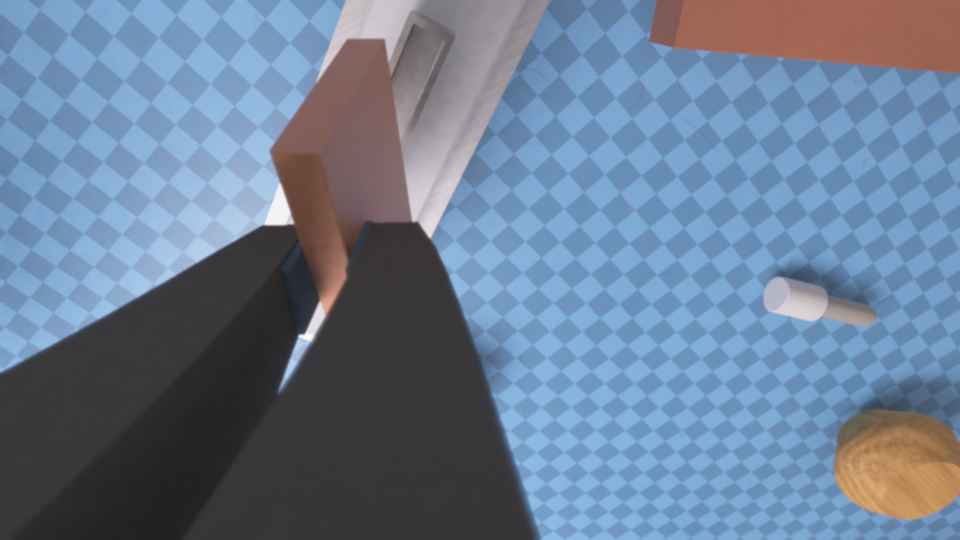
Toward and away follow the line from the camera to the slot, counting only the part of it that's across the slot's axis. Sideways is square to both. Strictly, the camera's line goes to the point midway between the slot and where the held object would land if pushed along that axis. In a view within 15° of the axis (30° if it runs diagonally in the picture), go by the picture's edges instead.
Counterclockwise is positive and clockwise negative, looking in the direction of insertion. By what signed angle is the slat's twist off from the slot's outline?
+28°
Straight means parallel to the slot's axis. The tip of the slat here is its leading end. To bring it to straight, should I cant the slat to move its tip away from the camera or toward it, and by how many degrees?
Tip away from the camera, 20°
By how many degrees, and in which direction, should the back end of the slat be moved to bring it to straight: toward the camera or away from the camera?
20°, toward the camera
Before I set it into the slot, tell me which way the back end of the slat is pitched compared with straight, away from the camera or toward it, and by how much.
Away from the camera by 20°
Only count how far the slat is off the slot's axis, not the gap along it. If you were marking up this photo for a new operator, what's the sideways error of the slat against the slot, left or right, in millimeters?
Right, 2.4 mm
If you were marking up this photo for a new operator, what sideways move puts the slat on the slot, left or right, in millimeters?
Left, 2.4 mm
